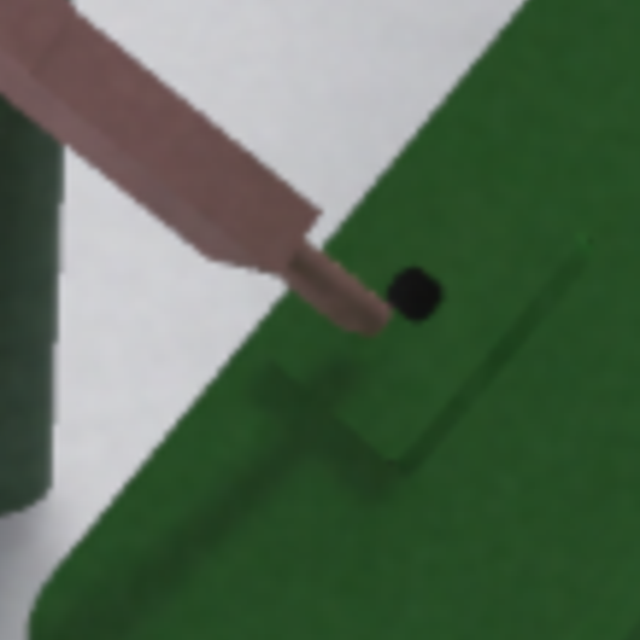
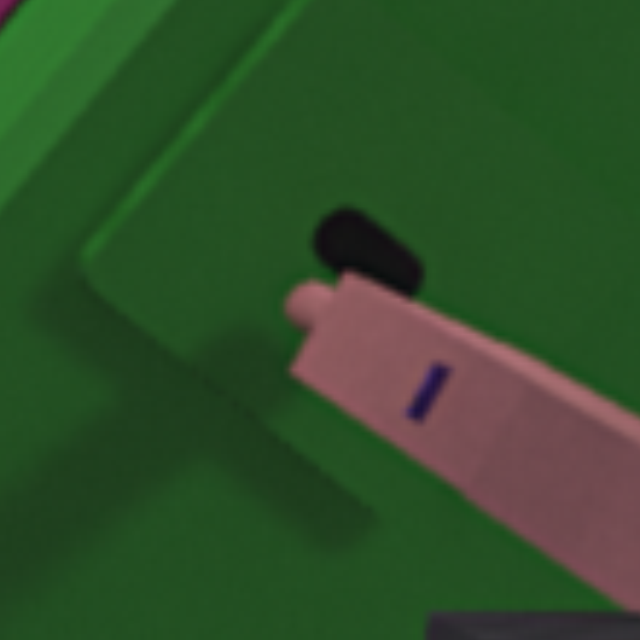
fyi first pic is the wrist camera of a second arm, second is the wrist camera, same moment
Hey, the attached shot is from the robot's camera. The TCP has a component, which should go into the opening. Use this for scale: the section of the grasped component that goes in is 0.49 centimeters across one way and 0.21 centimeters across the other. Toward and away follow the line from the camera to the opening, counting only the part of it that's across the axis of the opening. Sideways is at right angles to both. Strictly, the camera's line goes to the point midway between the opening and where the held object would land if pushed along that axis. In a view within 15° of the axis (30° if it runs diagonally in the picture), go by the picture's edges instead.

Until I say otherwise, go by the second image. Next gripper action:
Swing the component's rear end 2° away from the viewer, pivoting on its leading end. Roll it 13° clockwise, as seen from its rear end. Move the component 0.28 cm toward the top of the picture. Then push it straight in.
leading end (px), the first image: (366, 318)
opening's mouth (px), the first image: (414, 294)
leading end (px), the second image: (338, 319)
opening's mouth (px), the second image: (368, 258)
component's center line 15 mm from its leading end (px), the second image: (474, 404)
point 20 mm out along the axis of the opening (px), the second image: (577, 378)
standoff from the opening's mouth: 0.15 cm
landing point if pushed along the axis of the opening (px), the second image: (325, 311)
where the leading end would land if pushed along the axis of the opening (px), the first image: (383, 333)
